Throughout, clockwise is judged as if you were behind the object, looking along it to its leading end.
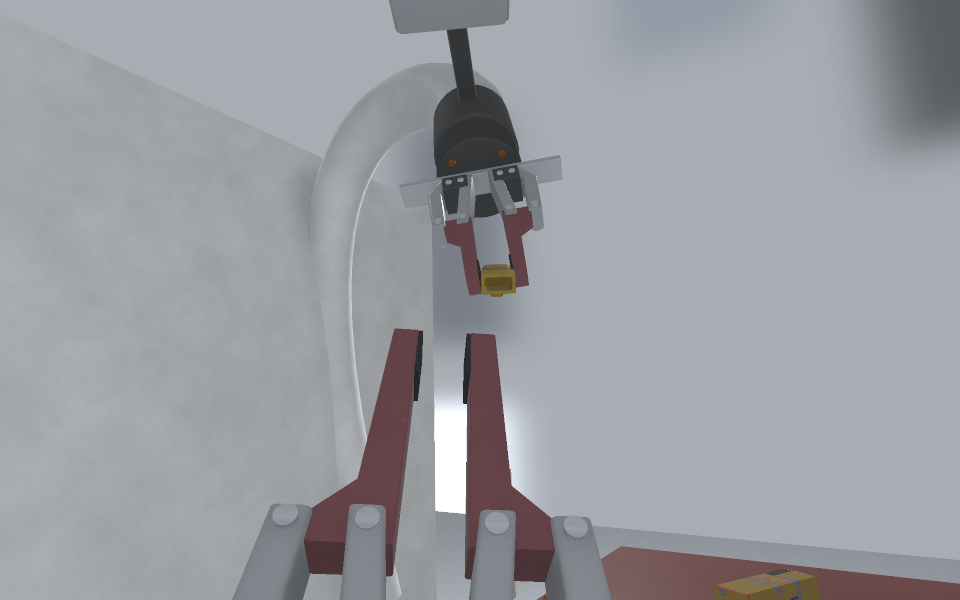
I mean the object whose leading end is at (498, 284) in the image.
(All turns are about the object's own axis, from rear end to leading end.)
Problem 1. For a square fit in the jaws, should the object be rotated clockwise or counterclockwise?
clockwise

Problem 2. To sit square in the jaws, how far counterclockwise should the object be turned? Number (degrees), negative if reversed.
-8
